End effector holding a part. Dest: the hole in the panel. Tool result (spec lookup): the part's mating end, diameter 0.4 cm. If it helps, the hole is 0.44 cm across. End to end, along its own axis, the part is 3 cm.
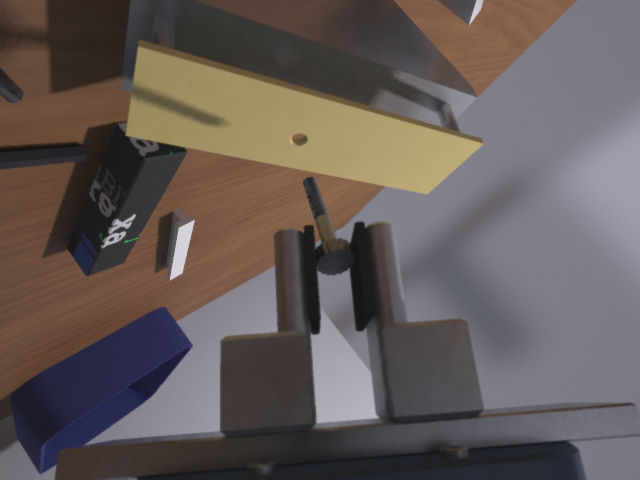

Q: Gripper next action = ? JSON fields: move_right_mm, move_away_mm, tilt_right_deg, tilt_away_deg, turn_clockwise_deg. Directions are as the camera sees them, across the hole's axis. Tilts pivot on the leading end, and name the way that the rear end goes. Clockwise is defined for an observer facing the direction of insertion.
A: {"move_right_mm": -1.3, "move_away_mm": -3.7, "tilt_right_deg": -6, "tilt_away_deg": 14, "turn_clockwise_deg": 0}
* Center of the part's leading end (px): (309, 181)
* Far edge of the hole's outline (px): (299, 144)
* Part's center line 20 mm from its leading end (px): (326, 231)
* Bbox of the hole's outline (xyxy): [291, 134, 306, 144]
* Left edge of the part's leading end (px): (302, 182)
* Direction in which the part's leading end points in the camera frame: [-0.22, -0.72, 0.66]
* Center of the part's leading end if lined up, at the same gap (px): (303, 174)
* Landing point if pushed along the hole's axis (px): (304, 147)
